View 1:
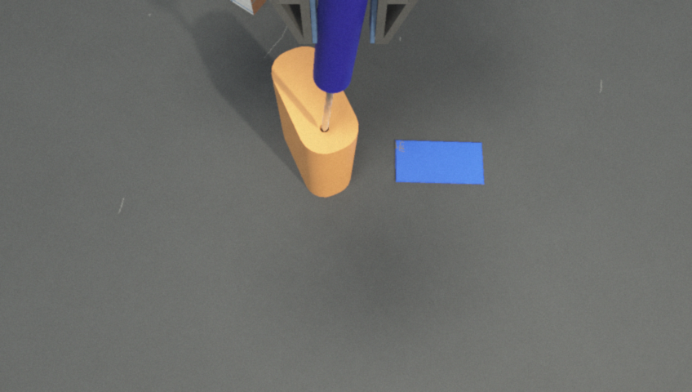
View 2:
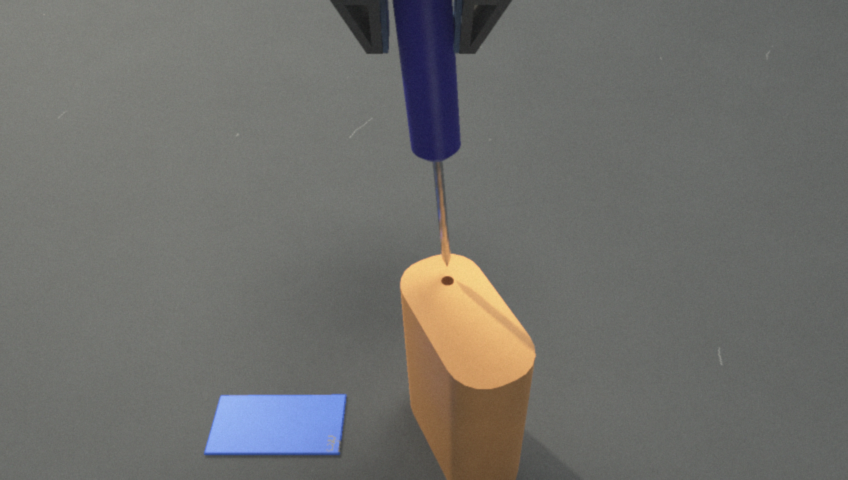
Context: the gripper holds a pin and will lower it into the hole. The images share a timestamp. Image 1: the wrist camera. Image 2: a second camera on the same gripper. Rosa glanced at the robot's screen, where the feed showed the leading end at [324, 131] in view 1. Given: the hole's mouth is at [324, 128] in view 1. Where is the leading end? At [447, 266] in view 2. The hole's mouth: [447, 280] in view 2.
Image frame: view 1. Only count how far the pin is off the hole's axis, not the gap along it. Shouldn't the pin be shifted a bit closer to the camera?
No

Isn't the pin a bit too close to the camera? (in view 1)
Yes

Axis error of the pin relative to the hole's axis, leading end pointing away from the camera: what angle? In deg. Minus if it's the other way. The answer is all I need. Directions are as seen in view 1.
-0.6

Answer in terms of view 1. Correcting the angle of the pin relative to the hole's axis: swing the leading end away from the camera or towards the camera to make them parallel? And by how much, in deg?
0.6 degrees away

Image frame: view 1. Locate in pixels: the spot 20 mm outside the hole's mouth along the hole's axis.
[324, 101]

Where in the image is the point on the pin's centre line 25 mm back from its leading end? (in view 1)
[329, 95]

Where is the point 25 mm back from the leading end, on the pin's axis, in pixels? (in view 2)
[439, 187]

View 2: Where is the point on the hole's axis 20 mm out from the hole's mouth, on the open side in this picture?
[447, 220]

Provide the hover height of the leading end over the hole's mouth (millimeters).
2.8

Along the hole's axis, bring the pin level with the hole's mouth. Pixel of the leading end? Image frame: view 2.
[447, 274]

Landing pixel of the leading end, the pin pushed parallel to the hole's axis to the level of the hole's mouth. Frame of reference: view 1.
[324, 134]

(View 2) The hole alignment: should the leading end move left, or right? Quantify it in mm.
0.1 mm right
